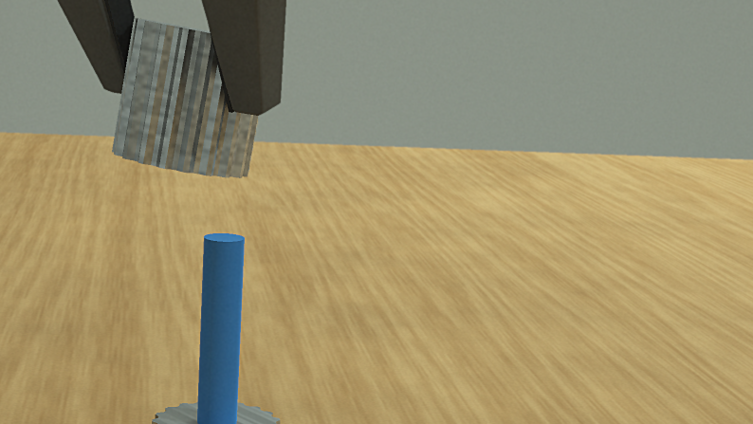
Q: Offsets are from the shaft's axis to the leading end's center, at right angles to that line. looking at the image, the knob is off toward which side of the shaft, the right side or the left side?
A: the left side
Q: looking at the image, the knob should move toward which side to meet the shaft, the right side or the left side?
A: the right side
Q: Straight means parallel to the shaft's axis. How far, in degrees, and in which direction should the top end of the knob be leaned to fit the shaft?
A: 8° to the left
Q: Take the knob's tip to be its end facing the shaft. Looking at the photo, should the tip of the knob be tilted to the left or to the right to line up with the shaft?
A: To the right.
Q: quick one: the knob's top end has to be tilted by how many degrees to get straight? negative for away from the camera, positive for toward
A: +3°
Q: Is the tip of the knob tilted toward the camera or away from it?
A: toward
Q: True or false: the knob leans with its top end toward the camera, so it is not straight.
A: False
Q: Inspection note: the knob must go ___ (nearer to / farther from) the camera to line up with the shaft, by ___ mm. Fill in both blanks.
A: Farther from, 5.2 mm
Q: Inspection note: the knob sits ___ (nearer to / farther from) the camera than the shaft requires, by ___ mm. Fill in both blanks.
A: Nearer to, 5.2 mm
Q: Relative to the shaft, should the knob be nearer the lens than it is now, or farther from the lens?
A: Farther
